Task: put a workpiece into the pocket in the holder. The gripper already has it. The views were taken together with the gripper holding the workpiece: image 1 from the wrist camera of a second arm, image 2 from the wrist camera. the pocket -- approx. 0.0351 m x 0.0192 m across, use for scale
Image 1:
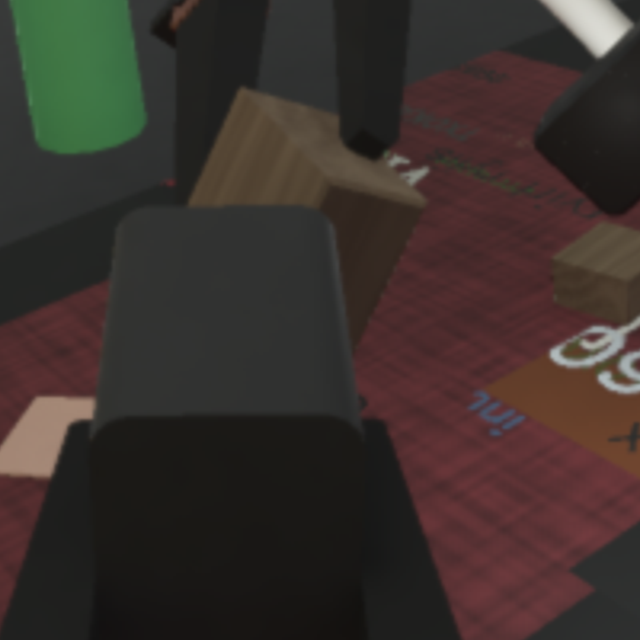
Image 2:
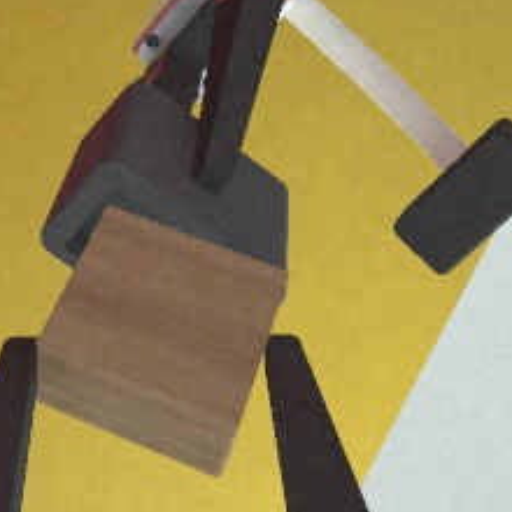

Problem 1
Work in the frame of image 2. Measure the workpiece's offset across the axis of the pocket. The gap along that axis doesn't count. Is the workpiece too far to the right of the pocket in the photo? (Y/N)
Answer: Y

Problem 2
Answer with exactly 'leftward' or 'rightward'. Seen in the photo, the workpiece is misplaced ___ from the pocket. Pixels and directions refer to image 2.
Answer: rightward

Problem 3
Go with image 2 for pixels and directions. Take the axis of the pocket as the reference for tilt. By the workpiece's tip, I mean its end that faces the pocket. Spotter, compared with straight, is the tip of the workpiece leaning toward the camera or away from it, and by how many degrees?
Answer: Toward the camera, 20°

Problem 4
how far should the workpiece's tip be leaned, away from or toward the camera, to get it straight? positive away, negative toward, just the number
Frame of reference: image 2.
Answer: +20°

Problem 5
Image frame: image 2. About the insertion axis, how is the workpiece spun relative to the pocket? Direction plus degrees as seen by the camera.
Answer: CCW 26°

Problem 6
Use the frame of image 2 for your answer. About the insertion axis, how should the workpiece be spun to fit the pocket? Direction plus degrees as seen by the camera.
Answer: CW 26°

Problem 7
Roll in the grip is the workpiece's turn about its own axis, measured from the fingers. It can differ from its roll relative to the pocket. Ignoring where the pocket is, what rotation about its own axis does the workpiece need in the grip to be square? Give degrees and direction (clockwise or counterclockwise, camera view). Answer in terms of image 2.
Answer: 7° counterclockwise

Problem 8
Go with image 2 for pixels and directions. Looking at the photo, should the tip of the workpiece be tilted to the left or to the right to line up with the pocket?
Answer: To the left.

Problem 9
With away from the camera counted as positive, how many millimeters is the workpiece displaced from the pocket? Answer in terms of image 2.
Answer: -14.0 mm
